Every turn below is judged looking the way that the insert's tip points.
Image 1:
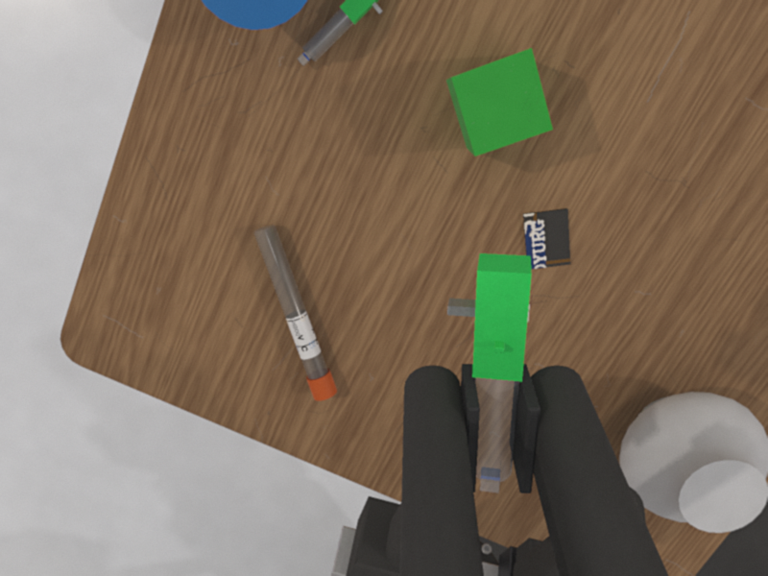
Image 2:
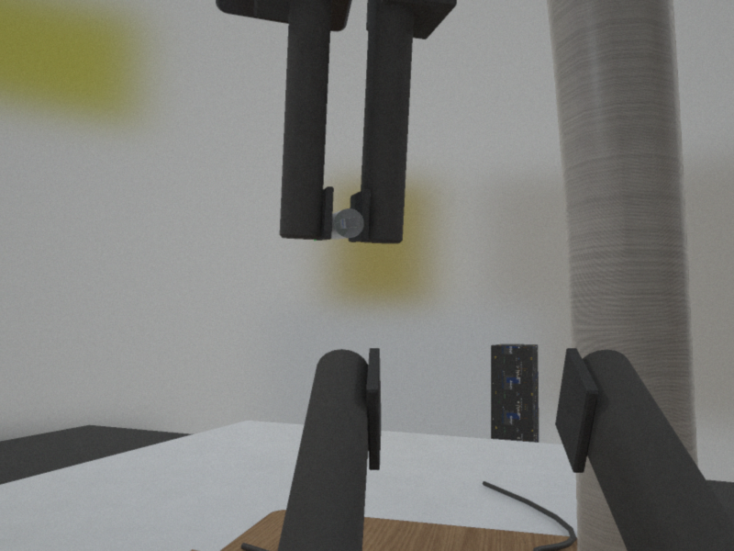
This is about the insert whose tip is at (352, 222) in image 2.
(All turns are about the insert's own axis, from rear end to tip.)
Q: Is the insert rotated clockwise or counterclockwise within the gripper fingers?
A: clockwise
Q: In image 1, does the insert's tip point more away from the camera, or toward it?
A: away
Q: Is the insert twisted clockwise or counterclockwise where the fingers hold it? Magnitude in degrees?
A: clockwise, 8.6 degrees
